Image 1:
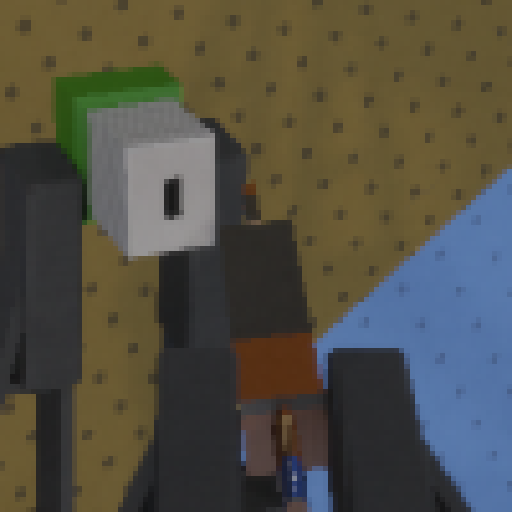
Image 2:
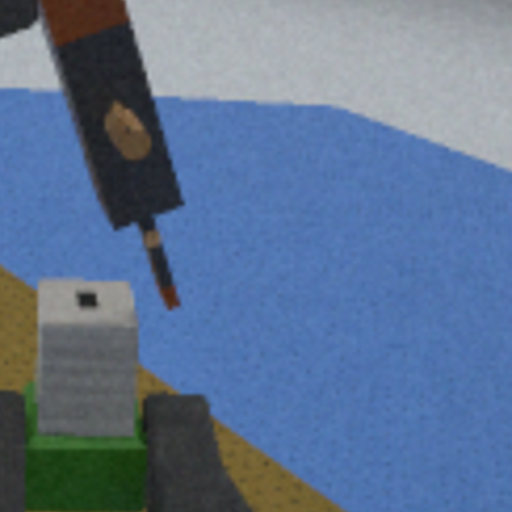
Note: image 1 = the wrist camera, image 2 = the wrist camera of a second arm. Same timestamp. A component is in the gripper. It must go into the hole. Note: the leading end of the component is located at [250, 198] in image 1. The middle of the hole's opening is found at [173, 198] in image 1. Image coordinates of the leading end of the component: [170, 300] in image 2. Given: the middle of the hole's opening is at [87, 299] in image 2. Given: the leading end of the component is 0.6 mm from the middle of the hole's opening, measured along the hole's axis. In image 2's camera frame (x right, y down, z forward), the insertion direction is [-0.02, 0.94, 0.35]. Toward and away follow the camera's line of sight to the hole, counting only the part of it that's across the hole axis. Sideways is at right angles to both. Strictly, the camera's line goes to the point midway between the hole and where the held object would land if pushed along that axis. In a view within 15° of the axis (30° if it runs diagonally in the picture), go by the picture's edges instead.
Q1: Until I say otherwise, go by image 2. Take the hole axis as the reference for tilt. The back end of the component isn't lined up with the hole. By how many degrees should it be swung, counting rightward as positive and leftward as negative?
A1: +18°
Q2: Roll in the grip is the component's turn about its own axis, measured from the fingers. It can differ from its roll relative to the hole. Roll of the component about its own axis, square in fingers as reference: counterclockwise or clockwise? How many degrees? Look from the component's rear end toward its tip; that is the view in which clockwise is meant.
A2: Can't tell exactly from this view: probably between 4° clockwise and 31° counterclockwise. A closer look or another angle would help.
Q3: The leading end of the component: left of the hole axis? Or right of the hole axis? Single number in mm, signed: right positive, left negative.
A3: +10
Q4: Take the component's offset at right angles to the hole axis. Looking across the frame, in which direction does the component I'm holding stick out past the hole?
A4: To the right.
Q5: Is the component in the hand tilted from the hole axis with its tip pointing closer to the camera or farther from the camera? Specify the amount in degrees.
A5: 10° farther
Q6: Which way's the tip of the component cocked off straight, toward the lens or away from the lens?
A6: Away
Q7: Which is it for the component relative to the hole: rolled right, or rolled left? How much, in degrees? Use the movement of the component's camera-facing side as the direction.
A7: Unclear from this view: somewhere between 3° right and 37° right. I'd look again from closer, or from another side.
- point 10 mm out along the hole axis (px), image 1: [205, 231]
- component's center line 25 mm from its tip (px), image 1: [268, 318]
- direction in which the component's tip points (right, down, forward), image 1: [-0.08, -0.51, 0.86]
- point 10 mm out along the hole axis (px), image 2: [90, 217]
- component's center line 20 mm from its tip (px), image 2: [123, 147]
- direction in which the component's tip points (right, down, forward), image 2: [0.30, 0.84, 0.45]
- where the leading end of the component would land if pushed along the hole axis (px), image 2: [169, 305]
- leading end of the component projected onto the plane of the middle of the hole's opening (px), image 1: [248, 196]
